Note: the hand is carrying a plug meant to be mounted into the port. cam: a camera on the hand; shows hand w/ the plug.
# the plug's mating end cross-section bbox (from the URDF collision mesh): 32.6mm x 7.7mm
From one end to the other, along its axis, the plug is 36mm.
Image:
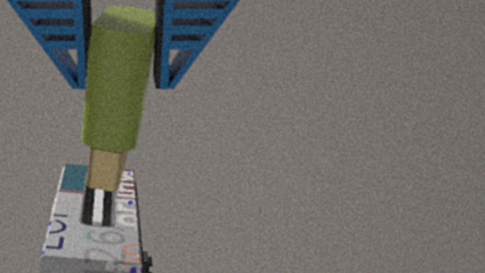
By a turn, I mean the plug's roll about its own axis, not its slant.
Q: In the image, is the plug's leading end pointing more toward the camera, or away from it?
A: Away

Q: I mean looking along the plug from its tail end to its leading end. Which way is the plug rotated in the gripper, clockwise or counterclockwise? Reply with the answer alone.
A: Clockwise

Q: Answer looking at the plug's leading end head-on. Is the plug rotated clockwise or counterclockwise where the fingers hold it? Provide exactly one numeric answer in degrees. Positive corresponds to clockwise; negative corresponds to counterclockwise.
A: -6

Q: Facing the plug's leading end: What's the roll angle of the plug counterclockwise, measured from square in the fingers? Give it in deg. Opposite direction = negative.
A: +6
